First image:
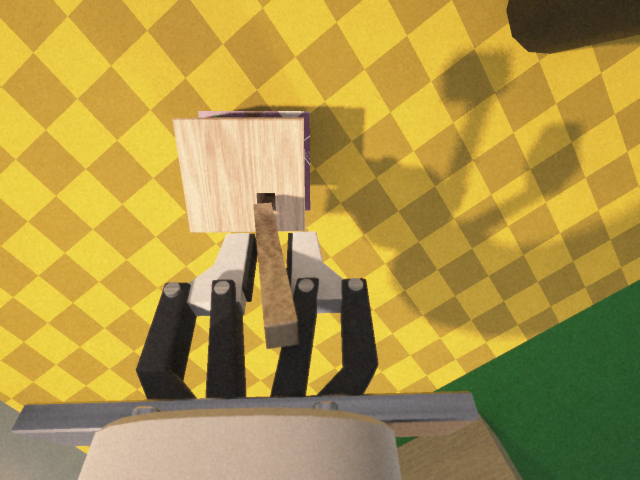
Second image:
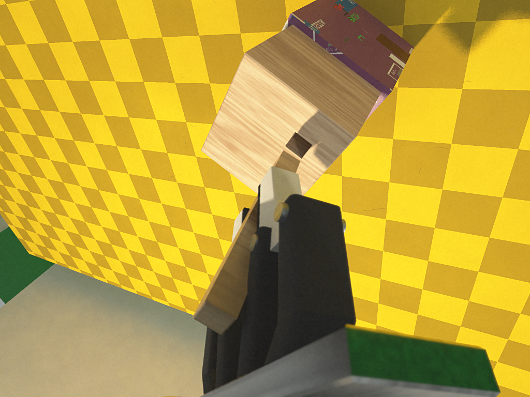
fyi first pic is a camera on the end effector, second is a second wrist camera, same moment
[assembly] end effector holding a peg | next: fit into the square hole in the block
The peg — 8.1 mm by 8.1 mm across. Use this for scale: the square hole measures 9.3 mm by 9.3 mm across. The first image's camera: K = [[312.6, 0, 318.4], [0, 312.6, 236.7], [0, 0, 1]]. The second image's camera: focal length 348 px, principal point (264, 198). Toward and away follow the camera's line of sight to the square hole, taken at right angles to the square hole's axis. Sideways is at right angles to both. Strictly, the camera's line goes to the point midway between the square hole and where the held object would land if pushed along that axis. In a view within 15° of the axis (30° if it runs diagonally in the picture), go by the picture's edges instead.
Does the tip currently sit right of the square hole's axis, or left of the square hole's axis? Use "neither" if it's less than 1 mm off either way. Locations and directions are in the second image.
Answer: neither
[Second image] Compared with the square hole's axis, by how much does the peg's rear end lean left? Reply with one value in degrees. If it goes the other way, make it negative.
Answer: -6.4
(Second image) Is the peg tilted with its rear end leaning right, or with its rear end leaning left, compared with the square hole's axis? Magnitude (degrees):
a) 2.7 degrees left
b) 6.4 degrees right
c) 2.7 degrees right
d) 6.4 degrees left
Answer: b
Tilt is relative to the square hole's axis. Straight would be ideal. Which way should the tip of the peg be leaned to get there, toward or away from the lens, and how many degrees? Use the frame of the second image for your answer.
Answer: Toward the lens, 9.9°
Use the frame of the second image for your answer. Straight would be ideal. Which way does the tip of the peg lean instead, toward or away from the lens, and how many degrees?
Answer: Away from the lens, 9.9°
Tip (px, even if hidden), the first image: (263, 211)
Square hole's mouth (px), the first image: (266, 201)
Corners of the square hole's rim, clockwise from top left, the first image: (256, 192), (275, 192), (275, 210), (257, 210)
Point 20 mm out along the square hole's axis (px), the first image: (261, 213)
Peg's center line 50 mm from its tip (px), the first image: (272, 271)
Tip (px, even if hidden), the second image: (287, 162)
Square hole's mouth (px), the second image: (298, 145)
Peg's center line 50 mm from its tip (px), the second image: (250, 239)
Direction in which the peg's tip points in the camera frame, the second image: [0.26, -0.53, 0.80]
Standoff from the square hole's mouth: 13.9 mm
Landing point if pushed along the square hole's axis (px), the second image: (299, 146)
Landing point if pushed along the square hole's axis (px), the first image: (266, 203)
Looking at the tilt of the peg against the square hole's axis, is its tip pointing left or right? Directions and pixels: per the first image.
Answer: Left
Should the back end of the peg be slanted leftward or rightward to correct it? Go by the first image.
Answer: It should be slanted leftward.
